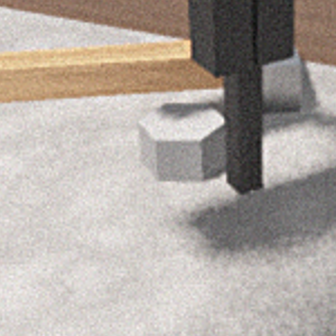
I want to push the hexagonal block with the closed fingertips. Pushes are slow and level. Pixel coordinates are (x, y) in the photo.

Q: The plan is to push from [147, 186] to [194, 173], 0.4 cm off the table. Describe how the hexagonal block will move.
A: It slides, and turns counterclockwise by about 20° (seen from above).
